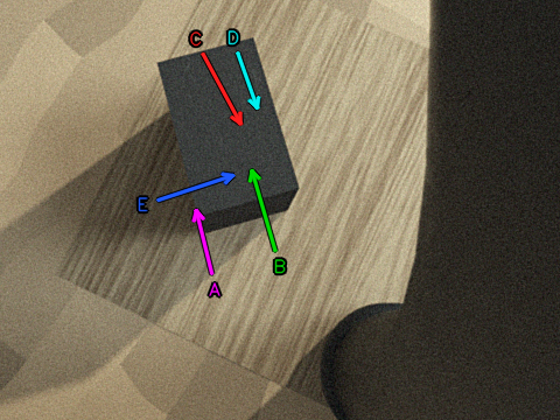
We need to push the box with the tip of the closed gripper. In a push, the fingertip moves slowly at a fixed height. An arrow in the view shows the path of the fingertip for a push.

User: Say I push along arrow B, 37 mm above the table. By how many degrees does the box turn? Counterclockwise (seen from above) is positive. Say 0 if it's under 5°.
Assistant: 9
